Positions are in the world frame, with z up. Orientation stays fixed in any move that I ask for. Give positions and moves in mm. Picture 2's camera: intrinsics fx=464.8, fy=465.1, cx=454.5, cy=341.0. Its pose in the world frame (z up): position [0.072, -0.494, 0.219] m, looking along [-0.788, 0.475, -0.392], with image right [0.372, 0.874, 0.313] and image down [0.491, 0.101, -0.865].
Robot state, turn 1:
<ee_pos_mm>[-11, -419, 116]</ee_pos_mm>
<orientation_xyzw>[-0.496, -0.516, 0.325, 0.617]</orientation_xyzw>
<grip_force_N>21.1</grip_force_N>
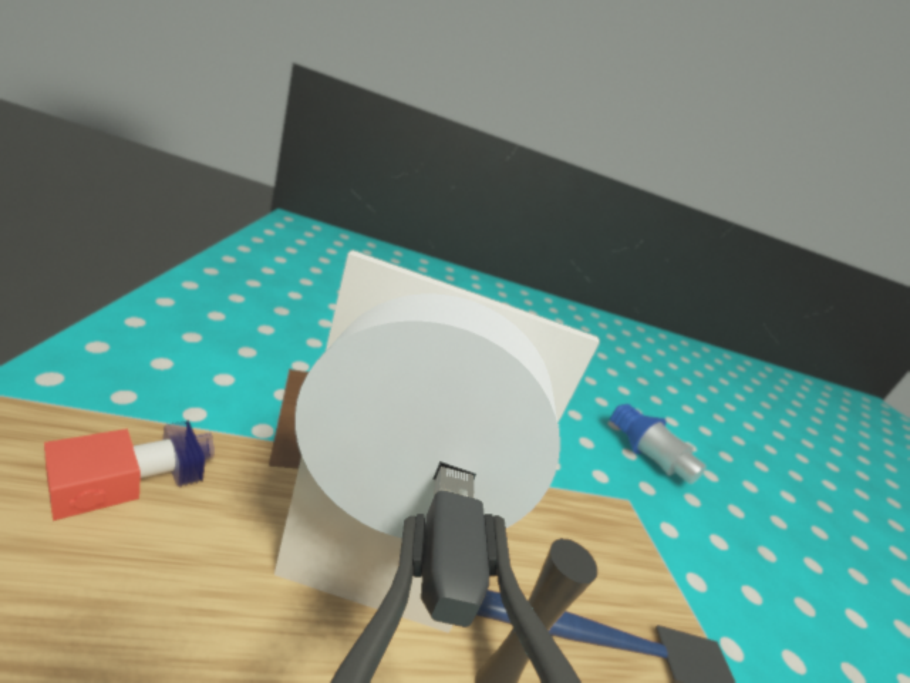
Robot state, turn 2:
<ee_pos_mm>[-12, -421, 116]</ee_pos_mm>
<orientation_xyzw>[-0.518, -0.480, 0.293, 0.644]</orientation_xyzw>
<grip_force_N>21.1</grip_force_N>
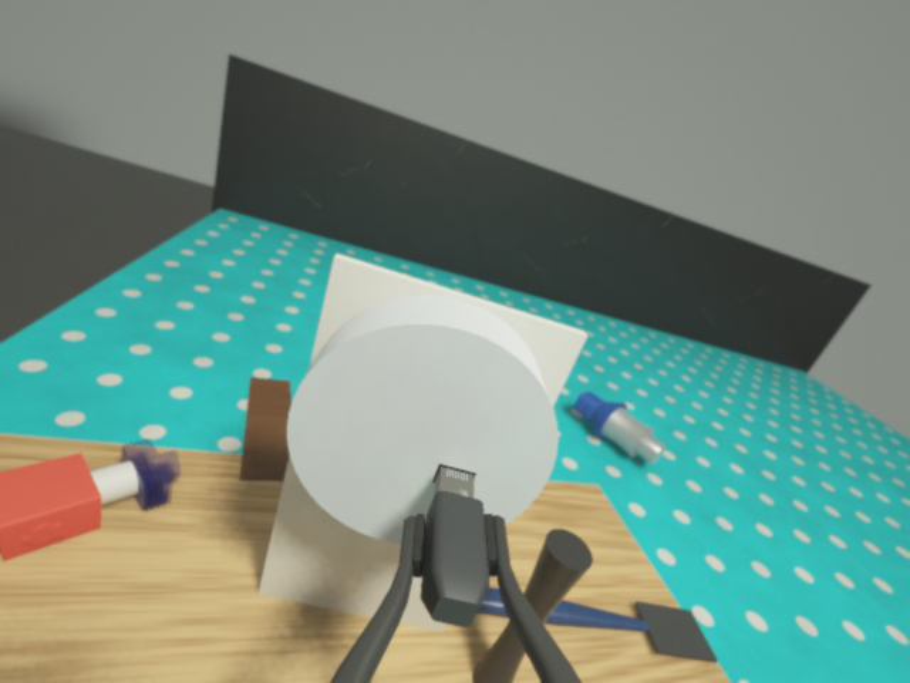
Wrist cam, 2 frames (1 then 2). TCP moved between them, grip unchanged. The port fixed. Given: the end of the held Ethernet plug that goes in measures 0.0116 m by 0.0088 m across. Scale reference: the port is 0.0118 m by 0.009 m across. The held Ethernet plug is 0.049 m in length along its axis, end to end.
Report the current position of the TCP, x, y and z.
[-12, -421, 116]

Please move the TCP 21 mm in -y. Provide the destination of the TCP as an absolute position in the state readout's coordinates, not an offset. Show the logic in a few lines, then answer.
Now at [-12, -421, 116]
Move by [0, -21, 0]
x: -12 + 0 = -12
y: -421 - 21 = -442
z: 116 + 0 = 116
Answer: [-12, -442, 116]

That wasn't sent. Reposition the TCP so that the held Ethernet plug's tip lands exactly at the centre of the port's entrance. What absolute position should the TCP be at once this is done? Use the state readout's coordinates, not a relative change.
[-12, -421, 116]
